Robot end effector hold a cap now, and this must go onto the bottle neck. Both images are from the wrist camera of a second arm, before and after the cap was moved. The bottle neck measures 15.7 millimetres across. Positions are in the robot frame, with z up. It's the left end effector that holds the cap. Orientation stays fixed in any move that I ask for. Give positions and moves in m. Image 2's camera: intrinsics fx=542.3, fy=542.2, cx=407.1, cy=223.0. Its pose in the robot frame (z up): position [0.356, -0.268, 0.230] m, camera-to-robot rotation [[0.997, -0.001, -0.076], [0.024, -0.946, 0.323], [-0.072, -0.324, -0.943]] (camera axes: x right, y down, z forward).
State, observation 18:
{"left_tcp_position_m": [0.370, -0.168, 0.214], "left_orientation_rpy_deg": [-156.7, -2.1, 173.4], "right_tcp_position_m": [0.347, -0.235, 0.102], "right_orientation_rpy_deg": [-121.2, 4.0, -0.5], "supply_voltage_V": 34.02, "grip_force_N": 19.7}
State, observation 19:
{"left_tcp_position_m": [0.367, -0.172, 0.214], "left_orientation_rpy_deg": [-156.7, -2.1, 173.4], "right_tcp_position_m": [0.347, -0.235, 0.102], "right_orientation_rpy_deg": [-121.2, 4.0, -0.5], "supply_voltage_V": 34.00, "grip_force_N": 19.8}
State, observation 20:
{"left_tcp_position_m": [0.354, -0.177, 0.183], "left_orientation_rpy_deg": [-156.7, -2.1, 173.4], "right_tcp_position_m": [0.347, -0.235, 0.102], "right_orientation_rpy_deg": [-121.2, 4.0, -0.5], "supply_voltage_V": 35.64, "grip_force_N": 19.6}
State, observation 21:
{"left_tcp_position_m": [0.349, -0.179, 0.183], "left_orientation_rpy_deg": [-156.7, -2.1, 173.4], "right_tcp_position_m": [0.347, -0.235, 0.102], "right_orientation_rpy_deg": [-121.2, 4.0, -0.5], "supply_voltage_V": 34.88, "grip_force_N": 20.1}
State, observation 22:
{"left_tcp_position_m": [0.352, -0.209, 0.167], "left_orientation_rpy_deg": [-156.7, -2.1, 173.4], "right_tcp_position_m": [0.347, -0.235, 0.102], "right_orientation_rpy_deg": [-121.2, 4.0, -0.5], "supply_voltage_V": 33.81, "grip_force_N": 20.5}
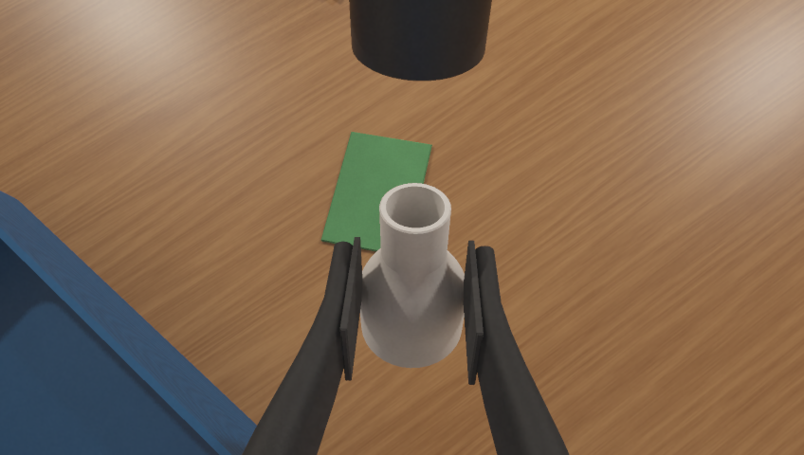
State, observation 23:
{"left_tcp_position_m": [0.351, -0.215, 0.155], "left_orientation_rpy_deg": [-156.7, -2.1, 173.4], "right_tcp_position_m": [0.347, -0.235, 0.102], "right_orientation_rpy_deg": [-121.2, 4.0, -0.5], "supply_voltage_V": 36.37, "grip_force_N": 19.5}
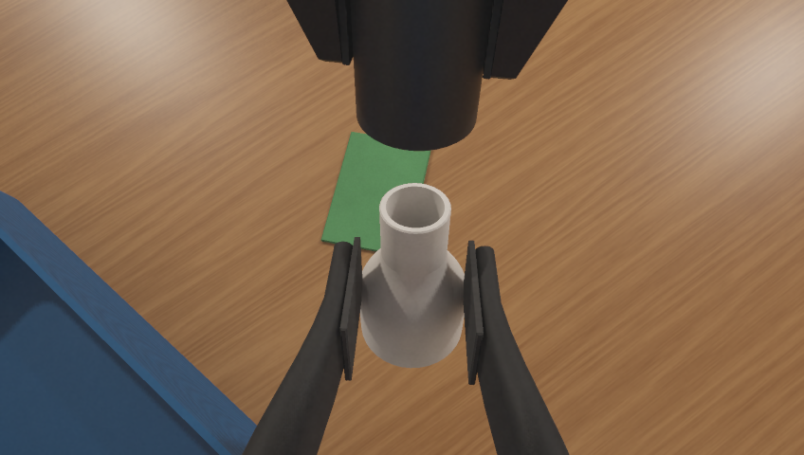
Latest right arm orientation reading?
[-121.2, 4.0, -0.5]

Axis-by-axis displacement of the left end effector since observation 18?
[-0.019, -0.047, -0.059]
